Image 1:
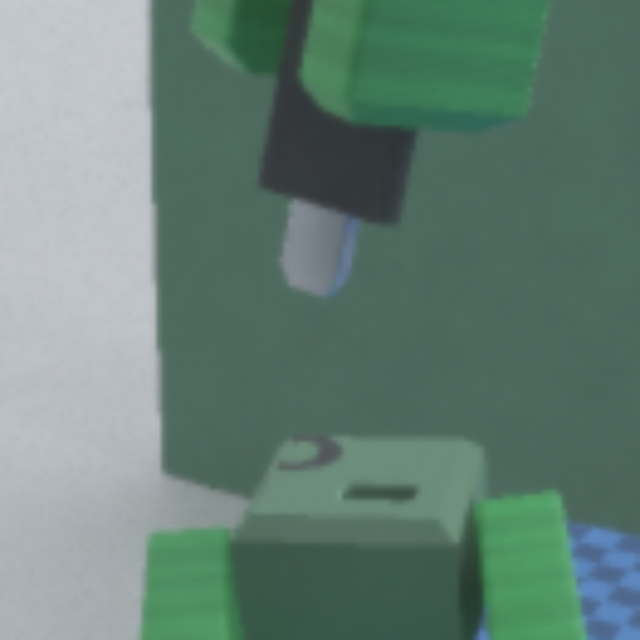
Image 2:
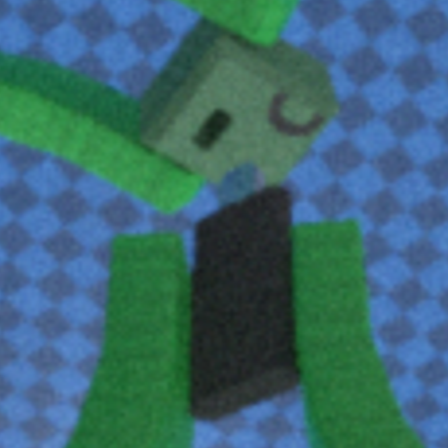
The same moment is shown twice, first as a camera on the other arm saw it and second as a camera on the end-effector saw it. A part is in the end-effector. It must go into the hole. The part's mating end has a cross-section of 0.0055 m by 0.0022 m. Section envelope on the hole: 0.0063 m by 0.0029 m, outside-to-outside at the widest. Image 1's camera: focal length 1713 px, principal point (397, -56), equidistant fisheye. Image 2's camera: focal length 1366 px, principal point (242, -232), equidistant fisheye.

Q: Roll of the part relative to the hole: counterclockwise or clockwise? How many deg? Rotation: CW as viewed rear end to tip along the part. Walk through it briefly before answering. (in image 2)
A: Across its tip, its midline runs from (229, 175) to (254, 163)
Matched to the hole, that would run from (232, 178) to (250, 160)
So it's rolled about 20° clockwise
=> Clockwise, 20°
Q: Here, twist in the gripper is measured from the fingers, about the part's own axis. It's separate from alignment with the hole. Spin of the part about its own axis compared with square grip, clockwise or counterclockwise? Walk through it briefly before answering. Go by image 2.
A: Across its tip, its midline runs from (229, 175) to (254, 163)
Square in the fingers, that would run from (226, 170) to (256, 168)
So it's rolled about 29° counterclockwise
=> Counterclockwise
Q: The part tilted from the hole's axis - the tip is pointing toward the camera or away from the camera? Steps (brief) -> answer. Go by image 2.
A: Tip at (241, 169)
30 mm back along its center line: (243, 360)
If it were straight, that would be at (260, 308)
The difference has a component of 54.8 px away from the camera
At about 7.76 px/mm, that's 54.8 / 7.76 = 7.1 mm
Its rear end leans asin(7.1 / 30) = 14° that way, so its tip points toward the camera
=> Toward
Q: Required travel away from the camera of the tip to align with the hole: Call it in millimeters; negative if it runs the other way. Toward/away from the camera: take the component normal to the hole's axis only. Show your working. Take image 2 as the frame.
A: Image 2: tip at (241, 169), hole at (212, 130)
Image 1: tip at (310, 289), hole at (379, 491)
Let g be the gap along the axis, d the offset away from image 2's camera, and s the offset to the right in image 2
s ≈ 3.1 mm
In image 2 it looks 5.1 mm out along the axis: 0.45 g + 0.89 d - 0.02 s = 5.1
In image 1 it looks 16.9 mm out along the axis: 0.91 g + 0.21 d + 0.37 s = 16.9
Solving: g = 18.1 mm, d = -3.3 mm
=> 3.3
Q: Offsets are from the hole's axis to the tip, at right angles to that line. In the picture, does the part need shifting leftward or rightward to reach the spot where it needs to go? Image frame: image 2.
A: It needs shifting leftward.
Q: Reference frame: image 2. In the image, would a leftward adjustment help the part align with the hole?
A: Yes
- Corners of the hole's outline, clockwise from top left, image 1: (345, 483), (418, 485), (413, 500), (339, 498)
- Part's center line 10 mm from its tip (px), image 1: (333, 172)
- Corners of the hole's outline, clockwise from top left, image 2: (216, 107), (234, 118), (207, 152), (189, 141)
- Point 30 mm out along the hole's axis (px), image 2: (224, 247)
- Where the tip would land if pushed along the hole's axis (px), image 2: (232, 104)
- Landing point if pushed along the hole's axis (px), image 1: (325, 490)
